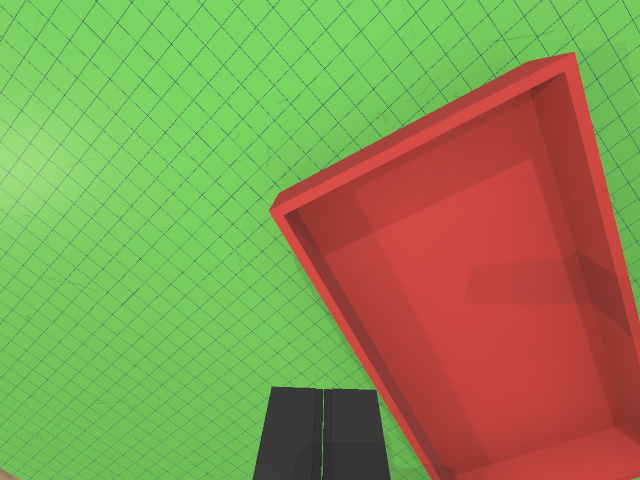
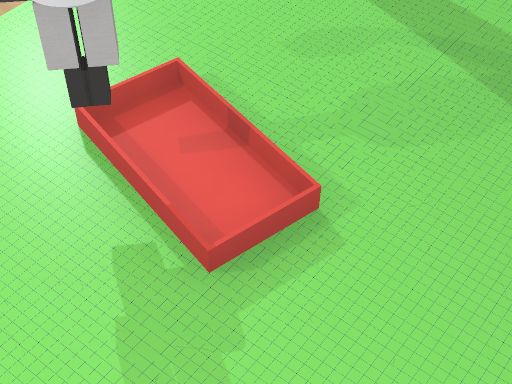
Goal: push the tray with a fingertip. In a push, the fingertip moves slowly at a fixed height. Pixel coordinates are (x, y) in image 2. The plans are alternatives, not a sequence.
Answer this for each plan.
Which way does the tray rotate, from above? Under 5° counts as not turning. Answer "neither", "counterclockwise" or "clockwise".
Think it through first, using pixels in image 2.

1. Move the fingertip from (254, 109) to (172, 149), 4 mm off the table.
Center of mass: (192, 158)
Looking along the push, its line passes 22 mm right of the center of mass.
Pushing on the right turns it counterclockwise.
Answer: counterclockwise

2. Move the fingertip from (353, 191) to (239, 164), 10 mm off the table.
Center of mass: (192, 158)
Looking along the push, its line passes 3 mm right of the center of mass.
The fingertip meets that side 55° from head-on, so it slides along it, and the force ends up left of the center of mass.
That turns it clockwise.
Answer: clockwise

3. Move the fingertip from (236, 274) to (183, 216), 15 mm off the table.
Center of mass: (192, 158)
Looking along the push, its line passes 46 mm left of the center of mass.
Pushing on the left turns it clockwise.
Answer: clockwise

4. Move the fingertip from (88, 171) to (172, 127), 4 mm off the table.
Center of mass: (192, 158)
Looking along the push, its line passes 46 mm left of the center of mass.
Pushing on the left turns it clockwise.
Answer: clockwise

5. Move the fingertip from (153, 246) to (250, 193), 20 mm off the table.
Center of mass: (192, 158)
Looking along the push, its line passes 71 mm right of the center of mass.
Pushing on the right turns it counterclockwise.
Answer: counterclockwise

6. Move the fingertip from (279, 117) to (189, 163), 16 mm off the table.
Center of mass: (192, 158)
Looking along the push, its line passes 11 mm left of the center of mass.
Pushing on the left turns it clockwise.
Answer: clockwise
